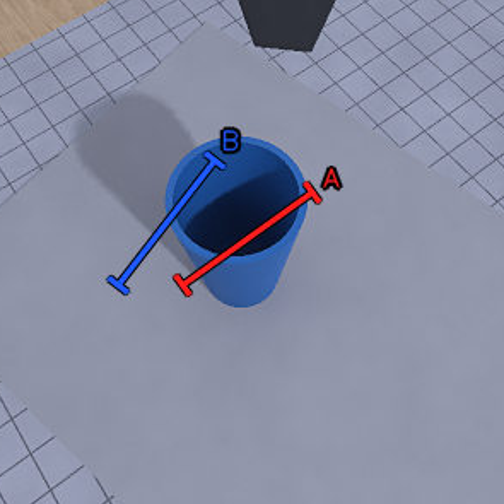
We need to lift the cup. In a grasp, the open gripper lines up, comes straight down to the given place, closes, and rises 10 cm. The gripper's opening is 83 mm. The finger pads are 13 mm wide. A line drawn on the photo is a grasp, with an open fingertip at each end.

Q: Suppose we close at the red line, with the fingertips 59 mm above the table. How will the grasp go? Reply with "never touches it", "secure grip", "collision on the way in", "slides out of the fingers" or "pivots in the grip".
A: secure grip
